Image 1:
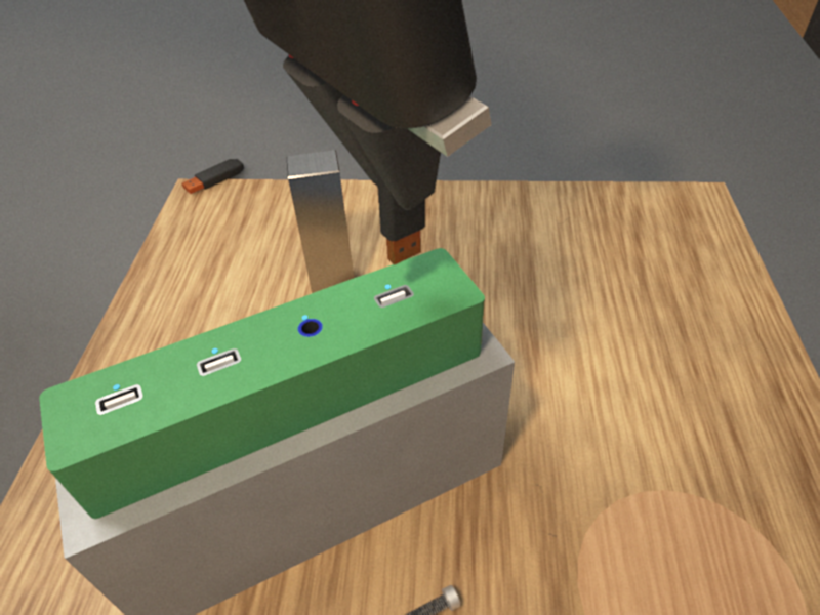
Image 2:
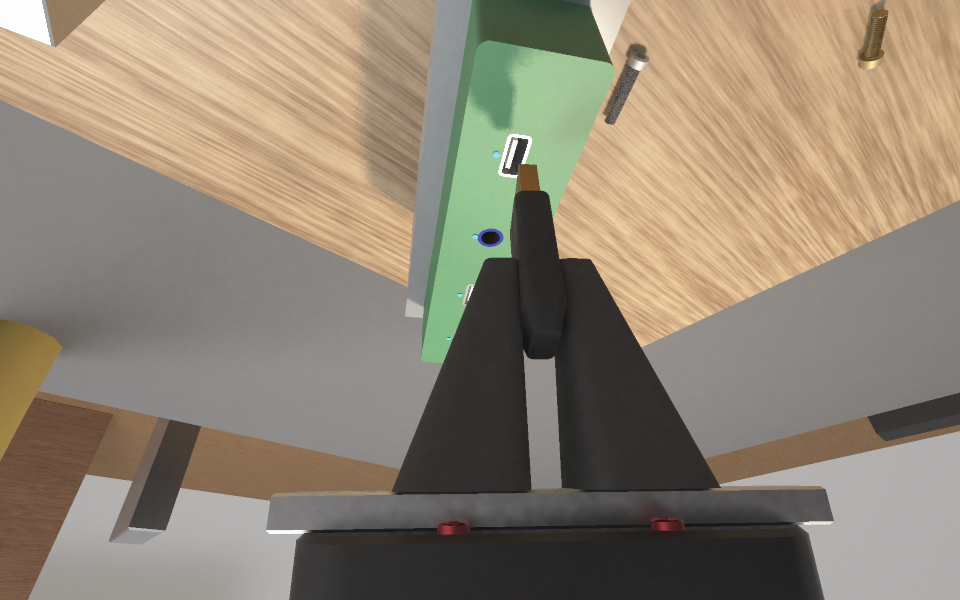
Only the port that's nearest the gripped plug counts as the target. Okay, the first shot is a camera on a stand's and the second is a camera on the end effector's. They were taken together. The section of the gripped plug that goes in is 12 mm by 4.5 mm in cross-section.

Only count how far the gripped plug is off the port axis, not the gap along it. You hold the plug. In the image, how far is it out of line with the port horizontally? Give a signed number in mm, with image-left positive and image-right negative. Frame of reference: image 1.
-4.8 mm
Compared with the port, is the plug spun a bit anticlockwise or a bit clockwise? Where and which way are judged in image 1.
anticlockwise
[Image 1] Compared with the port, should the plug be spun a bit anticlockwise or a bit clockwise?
clockwise
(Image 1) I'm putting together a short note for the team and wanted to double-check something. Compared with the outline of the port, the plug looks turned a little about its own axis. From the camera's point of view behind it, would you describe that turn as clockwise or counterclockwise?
Counterclockwise
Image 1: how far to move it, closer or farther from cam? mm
closer, 2.0 mm
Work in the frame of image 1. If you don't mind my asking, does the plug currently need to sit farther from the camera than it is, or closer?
closer
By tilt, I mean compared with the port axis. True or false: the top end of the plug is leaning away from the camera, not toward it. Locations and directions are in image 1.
True
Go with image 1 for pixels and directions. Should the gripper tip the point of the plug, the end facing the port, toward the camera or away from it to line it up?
Away from it
